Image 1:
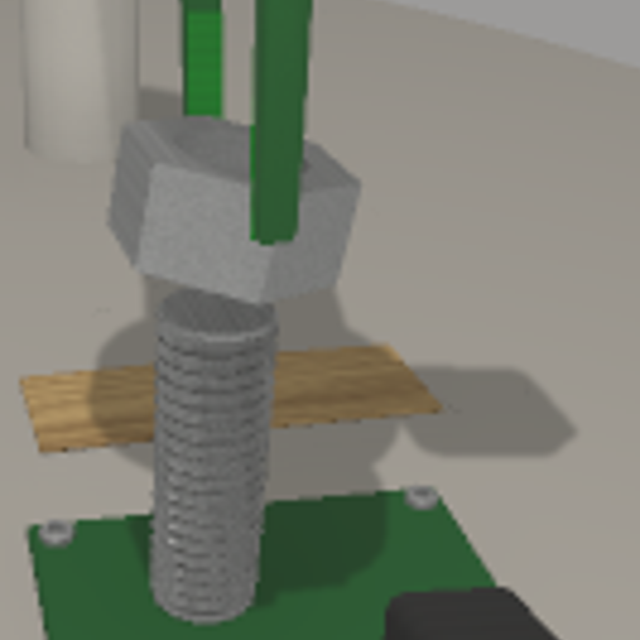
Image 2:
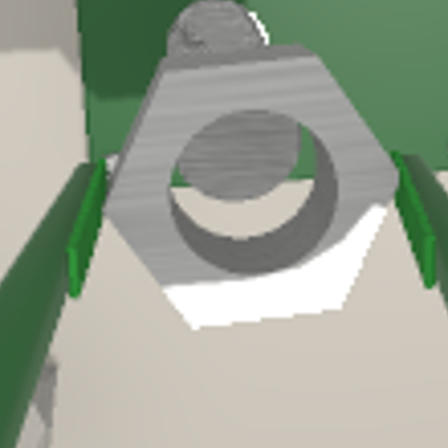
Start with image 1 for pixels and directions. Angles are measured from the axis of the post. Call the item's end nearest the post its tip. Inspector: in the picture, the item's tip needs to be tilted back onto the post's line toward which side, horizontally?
Right
